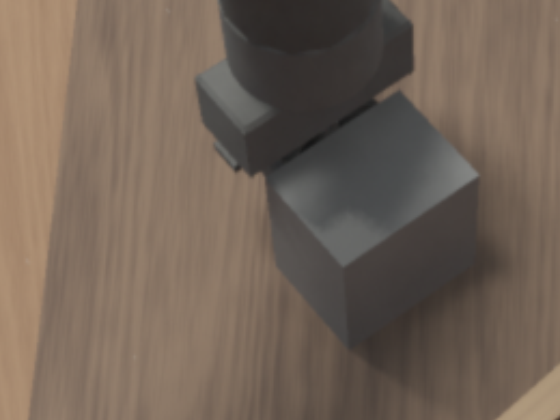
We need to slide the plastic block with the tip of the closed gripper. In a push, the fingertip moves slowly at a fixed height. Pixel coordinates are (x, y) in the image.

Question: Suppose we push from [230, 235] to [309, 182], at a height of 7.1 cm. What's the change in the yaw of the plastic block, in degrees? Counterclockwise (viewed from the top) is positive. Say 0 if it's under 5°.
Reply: -9
